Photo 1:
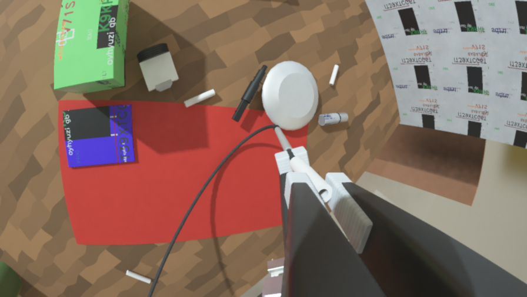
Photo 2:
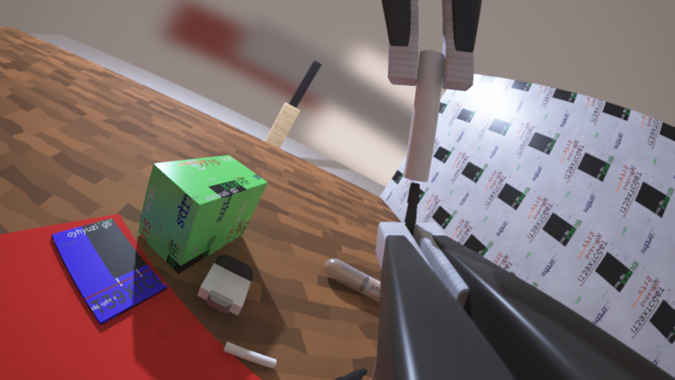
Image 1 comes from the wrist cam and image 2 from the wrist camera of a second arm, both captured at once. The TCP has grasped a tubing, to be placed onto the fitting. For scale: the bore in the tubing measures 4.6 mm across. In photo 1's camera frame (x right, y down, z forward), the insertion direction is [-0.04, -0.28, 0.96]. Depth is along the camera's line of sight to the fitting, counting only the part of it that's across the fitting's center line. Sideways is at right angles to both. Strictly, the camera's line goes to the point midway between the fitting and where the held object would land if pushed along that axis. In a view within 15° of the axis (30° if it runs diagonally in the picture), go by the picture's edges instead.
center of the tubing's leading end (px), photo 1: (296,163)
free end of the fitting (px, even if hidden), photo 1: (296,164)
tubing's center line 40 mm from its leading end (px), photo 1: (319,190)
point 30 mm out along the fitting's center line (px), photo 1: (307,186)
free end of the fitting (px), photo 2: (415,183)
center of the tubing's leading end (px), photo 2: (415,179)
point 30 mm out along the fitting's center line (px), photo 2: (422,94)
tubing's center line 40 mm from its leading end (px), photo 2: (431,65)
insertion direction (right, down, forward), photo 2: [-0.05, 0.97, 0.23]
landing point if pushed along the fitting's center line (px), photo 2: (415,182)
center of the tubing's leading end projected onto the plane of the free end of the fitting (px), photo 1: (296,162)
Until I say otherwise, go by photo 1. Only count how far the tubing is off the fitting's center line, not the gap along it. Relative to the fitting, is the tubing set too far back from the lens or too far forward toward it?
Too far forward toward the lens, 1 mm.
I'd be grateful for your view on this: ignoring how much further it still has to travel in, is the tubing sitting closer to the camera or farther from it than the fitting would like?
closer
